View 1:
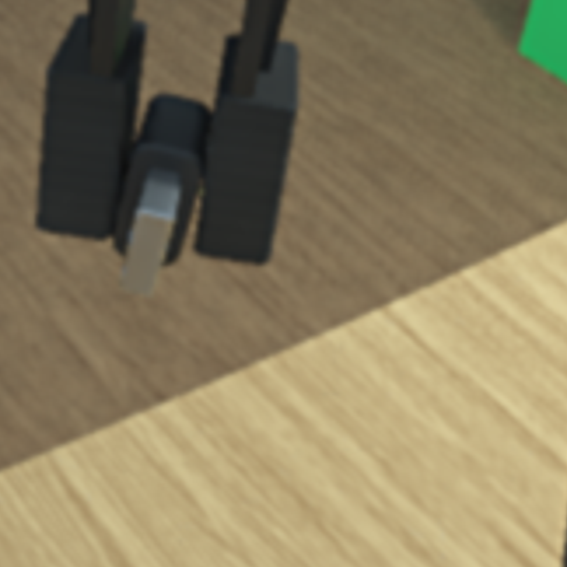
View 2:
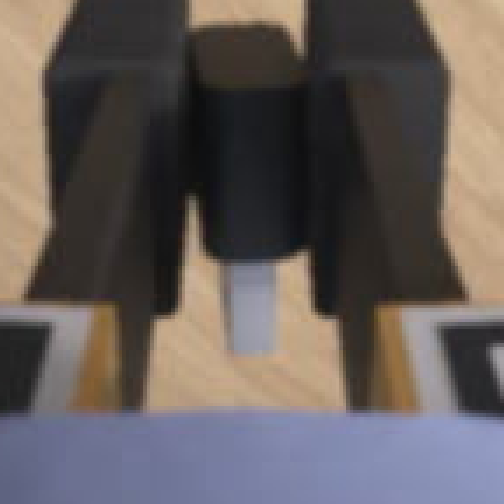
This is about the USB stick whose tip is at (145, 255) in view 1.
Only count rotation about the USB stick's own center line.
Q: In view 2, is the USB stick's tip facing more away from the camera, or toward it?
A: away
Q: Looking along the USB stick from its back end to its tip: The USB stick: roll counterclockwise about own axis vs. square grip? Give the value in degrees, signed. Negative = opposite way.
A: 6.3
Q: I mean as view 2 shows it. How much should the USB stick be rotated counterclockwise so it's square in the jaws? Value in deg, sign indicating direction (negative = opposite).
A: -6.3
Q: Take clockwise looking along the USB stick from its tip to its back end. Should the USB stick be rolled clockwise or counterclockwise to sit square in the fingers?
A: counterclockwise
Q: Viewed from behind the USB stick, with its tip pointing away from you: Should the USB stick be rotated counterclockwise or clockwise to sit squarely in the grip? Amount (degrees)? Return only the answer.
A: clockwise, 6.3°
